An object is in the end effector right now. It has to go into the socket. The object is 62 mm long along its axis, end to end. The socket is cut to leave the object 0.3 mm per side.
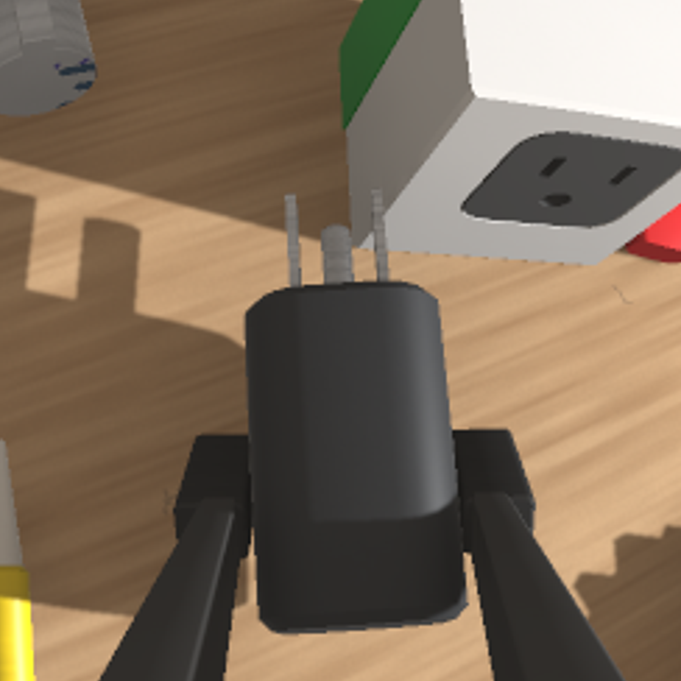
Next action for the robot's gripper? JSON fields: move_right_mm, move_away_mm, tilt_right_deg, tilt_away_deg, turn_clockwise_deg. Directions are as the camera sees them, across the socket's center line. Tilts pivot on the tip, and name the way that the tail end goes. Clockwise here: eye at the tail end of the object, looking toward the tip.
{"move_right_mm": 37.9, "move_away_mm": 6.7, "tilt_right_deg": -2, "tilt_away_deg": 1, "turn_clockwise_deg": 17}
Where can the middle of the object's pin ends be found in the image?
(334, 213)
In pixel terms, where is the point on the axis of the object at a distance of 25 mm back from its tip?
(345, 368)
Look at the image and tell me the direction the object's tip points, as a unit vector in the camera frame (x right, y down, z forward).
[-0.07, -0.94, 0.33]
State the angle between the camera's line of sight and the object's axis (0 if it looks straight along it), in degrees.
65
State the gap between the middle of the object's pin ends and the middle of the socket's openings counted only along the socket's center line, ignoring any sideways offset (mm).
4.2
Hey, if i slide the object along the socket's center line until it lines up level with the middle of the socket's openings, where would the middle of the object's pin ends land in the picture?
(333, 189)
